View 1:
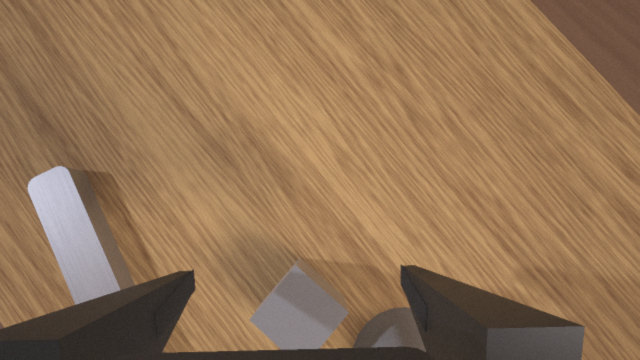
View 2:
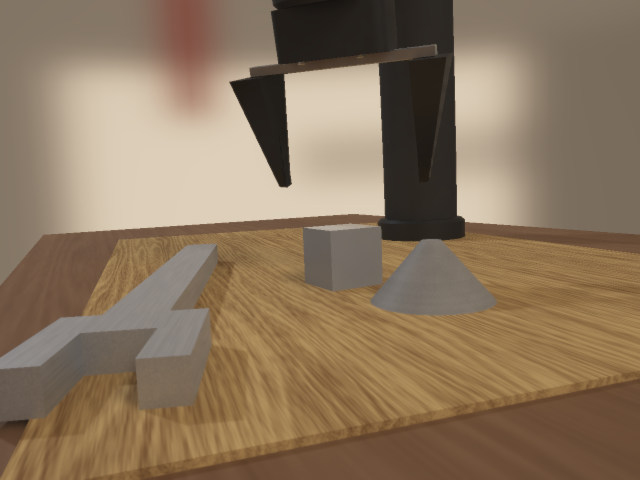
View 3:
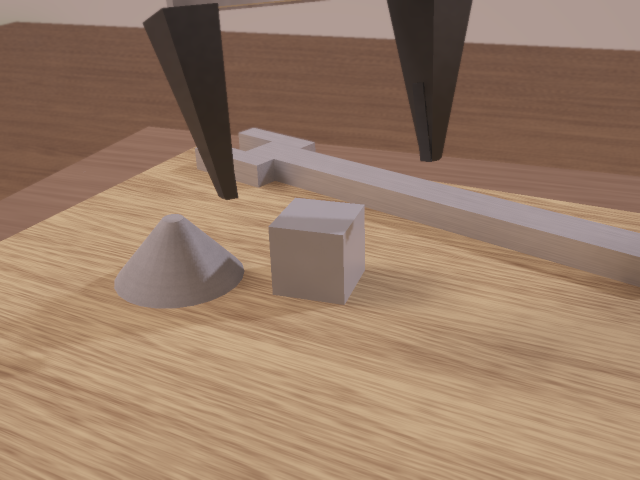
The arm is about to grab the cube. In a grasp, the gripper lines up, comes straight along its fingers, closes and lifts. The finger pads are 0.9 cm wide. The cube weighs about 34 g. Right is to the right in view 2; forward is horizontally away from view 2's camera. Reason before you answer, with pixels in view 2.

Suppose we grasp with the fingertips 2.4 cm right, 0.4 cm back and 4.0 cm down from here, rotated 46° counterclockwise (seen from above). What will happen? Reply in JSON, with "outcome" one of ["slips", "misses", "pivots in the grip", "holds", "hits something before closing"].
Open fingertips: (334, 252) and (446, 240)
Their height above the table: 1.9 cm
Way in: a finger hits the cube at (340, 228).
Answer: {"outcome": "hits something before closing"}
